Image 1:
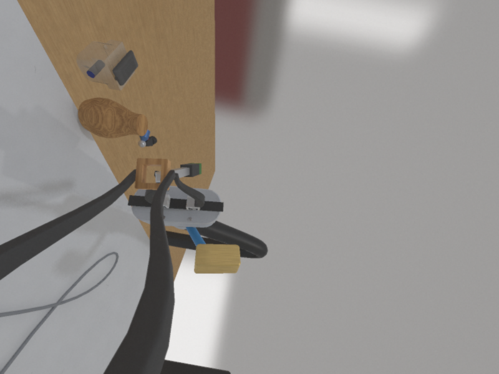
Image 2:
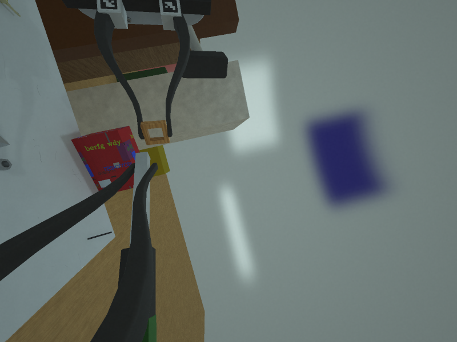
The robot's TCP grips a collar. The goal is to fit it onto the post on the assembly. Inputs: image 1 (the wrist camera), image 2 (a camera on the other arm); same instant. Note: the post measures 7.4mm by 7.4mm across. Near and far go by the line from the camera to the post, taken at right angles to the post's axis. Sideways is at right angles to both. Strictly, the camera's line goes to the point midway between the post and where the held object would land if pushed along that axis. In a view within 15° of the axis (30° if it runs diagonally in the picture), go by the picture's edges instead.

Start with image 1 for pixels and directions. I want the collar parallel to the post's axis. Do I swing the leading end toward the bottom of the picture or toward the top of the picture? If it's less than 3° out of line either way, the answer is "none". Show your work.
Leading end at [155, 174]
10 mm back along its center line: [147, 172]
If it were straight, that would be at [147, 176]
The difference has a component of 4.3 px toward the top of the picture
At about 1.8 px/mm, that's 4.3 / 1.8 = 2.4 mm
Its tail end leans asin(2.4 / 10) = 14° that way, so its leading end points toward the bottom of the picture
Answer: Up
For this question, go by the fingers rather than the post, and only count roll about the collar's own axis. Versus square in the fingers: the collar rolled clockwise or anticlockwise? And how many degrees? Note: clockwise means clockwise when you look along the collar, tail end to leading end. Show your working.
Across its leading end, its midline runs from [154, 189] to [156, 160]
Square in the fingers, that would run from [154, 189] to [156, 160]
So it's rolled about 0°
Answer: 0°
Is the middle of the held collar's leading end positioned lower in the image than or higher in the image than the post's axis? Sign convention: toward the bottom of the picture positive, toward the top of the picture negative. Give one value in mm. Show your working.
Leading end at [155, 174], post at [159, 177]
Gap along the axis ≈ 22.2 mm
Pushed straight on, it lands at [169, 172]
Its miss has a component of 3.2 px toward the top of the picture
Scale that way ≈ 1.39 px/mm
Offset = 3.2 / 1.39 = 2.3 mm
Answer: -2.3
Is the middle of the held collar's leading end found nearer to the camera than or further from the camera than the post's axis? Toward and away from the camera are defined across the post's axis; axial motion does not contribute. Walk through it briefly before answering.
Image 1: leading end at [155, 174], post at [159, 177]
Image 2: leading end at [155, 134], post at [143, 154]
Let g be the gap along the axis, d the offset away from image 1's camera, and s the offset downward in image 1
s ≈ -2.3 mm
In image 1 it looks 2.0 mm out along the axis: 0.42 g + 0.91 d + 0.02 s = 2.0
In image 2 it looks 16.2 mm out along the axis: 0.78 g - 0.02 d + 0.62 s = 16.2
Solving: g = 22.4 mm, d = -8.1 mm
Answer: Nearer
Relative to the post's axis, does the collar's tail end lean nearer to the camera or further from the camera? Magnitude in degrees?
3° nearer
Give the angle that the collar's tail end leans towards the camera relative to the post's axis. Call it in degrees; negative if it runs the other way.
3
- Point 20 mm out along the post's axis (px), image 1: [145, 181]
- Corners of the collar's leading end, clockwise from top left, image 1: [141, 159], [171, 160], [169, 190], [139, 189]
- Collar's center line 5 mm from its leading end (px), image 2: [156, 131]
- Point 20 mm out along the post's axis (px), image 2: [144, 133]
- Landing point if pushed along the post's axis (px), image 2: [155, 156]
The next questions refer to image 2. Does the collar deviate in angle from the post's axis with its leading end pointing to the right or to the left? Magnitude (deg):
3° left
